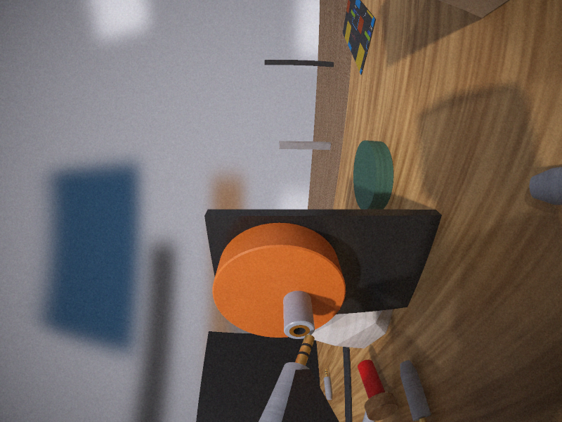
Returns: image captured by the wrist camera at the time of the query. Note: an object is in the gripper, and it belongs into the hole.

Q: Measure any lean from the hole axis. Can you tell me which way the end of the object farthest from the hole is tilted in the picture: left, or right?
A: Left
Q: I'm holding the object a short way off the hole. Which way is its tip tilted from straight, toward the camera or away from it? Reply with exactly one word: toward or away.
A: away
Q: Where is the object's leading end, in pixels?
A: (310, 336)
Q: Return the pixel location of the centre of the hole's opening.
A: (299, 331)
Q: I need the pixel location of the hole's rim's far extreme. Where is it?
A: (299, 334)
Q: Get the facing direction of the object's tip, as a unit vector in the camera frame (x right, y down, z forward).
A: [0.35, -0.42, 0.84]
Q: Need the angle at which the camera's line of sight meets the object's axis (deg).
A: 54.7°
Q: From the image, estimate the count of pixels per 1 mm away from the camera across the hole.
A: 1.6
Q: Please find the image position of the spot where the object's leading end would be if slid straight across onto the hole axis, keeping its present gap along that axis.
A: (299, 336)
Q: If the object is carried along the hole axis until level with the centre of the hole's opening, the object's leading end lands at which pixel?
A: (309, 331)
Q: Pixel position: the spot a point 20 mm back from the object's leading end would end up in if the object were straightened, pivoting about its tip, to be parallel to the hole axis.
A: (315, 388)
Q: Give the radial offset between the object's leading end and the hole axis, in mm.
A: 3.5 mm
